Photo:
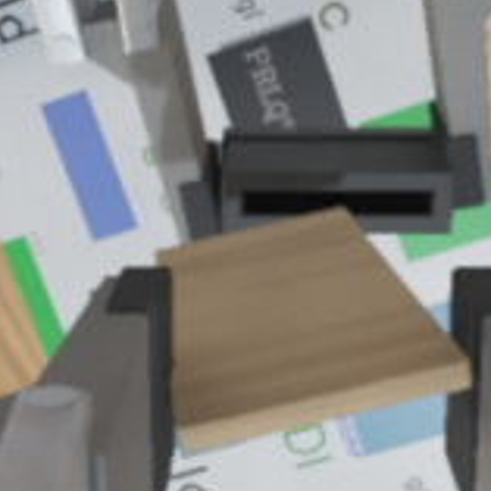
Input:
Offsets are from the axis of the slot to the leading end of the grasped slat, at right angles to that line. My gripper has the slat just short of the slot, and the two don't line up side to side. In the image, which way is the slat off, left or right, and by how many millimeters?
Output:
Left, 16.4 mm

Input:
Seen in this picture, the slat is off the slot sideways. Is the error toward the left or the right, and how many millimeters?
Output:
Toward the left, 16.4 mm

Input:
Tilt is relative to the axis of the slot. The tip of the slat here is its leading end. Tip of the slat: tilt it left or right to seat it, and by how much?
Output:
Right by 8°

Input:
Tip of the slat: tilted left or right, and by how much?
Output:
Left by 8°

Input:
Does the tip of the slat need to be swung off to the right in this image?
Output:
Yes.

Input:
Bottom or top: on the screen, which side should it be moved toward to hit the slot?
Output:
top

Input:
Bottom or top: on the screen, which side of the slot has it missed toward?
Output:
bottom

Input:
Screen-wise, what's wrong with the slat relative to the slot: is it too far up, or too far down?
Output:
It's too far down on the screen.

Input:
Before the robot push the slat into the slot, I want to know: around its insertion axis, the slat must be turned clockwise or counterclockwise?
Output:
Clockwise

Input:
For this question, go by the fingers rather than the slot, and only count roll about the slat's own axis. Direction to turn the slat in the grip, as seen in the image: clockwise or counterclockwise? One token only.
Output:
clockwise

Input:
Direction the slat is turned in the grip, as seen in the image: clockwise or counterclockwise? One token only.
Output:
counterclockwise

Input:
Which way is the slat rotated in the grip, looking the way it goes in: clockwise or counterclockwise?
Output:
counterclockwise
